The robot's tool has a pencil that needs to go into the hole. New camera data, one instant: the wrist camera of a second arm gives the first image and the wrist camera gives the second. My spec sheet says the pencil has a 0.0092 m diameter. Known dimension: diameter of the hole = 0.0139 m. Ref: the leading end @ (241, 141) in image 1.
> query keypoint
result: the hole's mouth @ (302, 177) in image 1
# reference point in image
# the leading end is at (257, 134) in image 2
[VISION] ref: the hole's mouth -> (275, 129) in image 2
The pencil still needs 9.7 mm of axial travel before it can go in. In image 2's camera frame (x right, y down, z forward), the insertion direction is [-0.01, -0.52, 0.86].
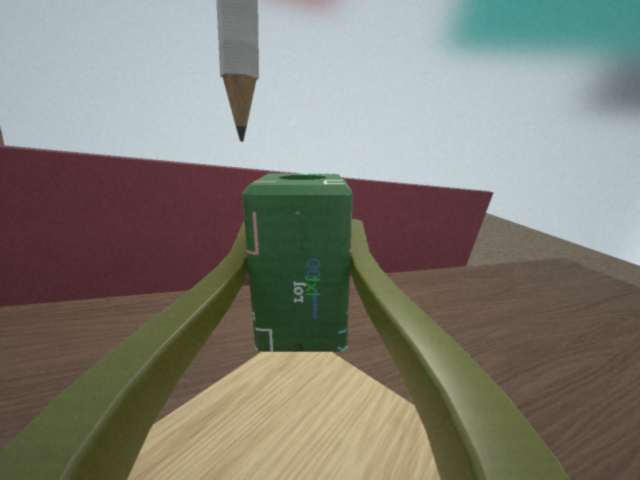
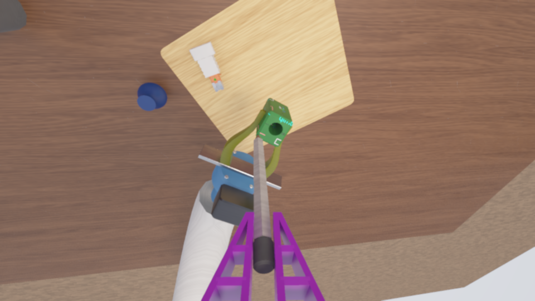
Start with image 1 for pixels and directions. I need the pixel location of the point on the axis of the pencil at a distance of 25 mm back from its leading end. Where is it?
(237, 24)
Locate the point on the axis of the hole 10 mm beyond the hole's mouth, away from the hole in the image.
(301, 140)
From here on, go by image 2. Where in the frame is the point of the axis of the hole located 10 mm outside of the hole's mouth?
(276, 133)
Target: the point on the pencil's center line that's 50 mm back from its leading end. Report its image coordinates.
(259, 166)
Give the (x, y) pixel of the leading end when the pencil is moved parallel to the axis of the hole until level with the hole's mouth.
(258, 130)
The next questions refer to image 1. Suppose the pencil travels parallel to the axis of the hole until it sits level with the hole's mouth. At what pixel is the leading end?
(244, 181)
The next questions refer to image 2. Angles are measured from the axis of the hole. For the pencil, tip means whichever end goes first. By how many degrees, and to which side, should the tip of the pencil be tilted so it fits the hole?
3° to the right
